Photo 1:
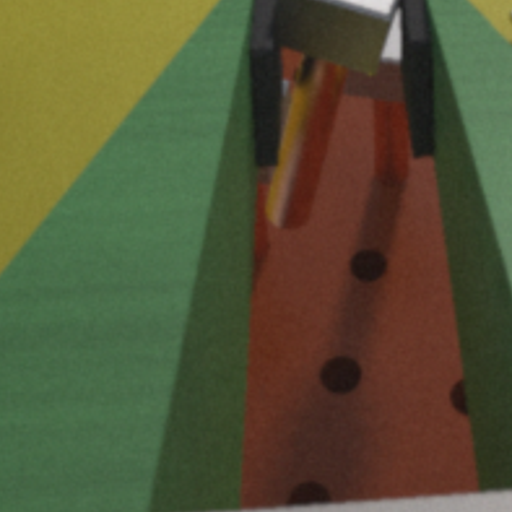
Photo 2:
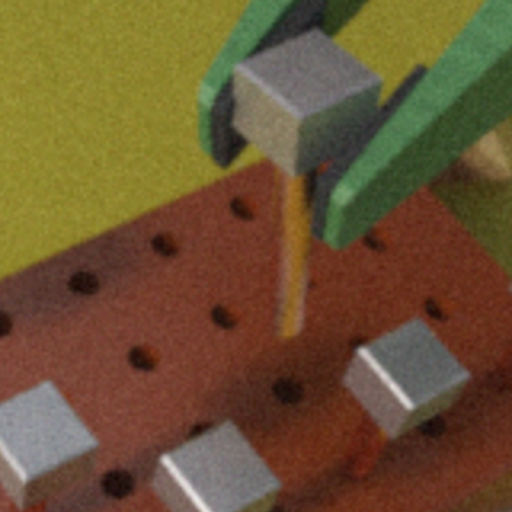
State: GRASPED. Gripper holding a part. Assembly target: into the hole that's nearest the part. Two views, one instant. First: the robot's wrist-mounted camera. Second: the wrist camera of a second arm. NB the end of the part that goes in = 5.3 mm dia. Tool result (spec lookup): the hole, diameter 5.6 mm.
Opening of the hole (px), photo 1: [341, 374]
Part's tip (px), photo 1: [288, 211]
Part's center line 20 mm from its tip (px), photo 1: [317, 92]
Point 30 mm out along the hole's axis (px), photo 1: [333, 229]
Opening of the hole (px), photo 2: [205, 436]
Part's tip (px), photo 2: [283, 323]
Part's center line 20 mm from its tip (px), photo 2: [295, 205]
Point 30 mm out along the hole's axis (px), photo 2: [246, 321]
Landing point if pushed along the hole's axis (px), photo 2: [231, 454]
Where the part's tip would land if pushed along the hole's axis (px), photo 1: [301, 379]

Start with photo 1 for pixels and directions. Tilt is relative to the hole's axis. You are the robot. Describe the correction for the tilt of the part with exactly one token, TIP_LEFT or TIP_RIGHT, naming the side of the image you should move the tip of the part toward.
TIP_RIGHT

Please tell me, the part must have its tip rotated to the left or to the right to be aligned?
To the right.

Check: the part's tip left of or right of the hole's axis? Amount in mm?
5 mm left

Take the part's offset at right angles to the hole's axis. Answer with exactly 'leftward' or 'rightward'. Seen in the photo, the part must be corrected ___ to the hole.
rightward

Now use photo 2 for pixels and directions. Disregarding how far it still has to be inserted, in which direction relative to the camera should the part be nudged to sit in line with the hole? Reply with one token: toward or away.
away

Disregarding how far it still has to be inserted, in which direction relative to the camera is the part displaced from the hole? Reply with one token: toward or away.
toward
